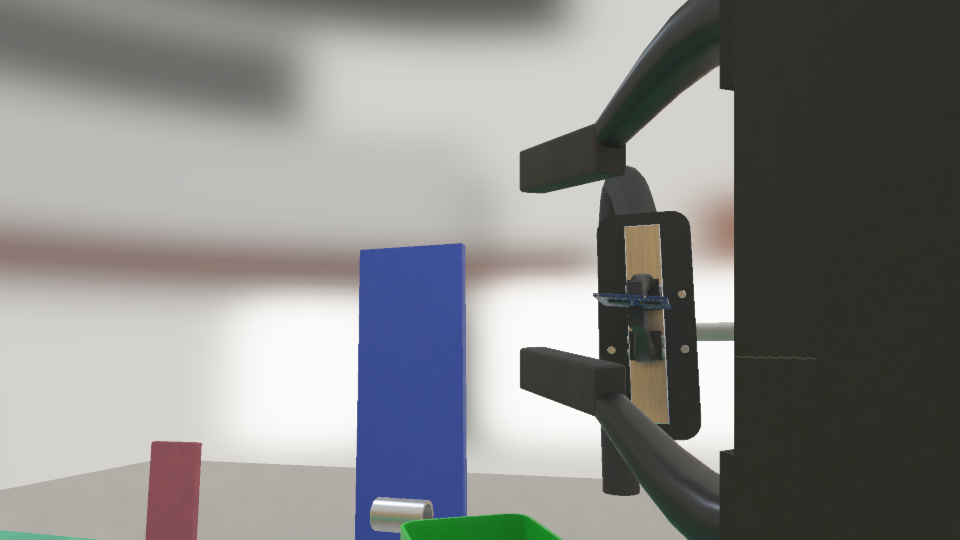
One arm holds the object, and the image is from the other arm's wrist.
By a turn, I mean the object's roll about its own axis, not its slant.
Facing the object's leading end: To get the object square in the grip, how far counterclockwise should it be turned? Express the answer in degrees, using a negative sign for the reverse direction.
6
